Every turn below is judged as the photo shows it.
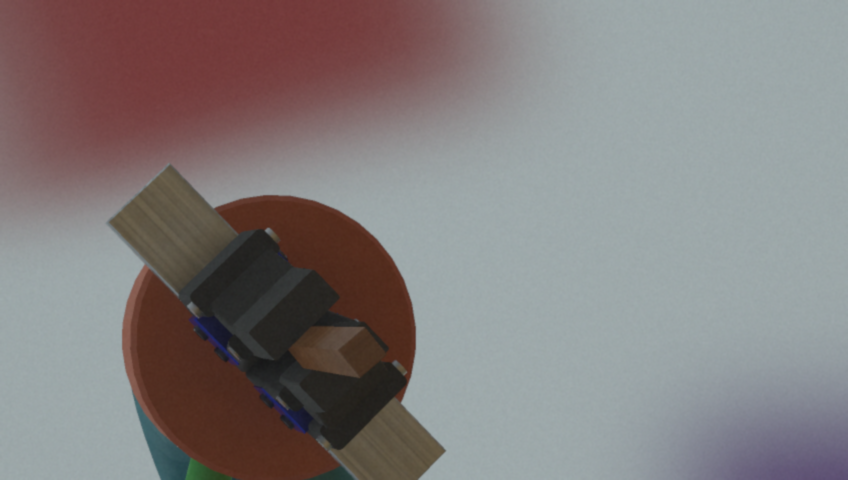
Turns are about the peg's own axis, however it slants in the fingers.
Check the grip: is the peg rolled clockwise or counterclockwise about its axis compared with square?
Clockwise
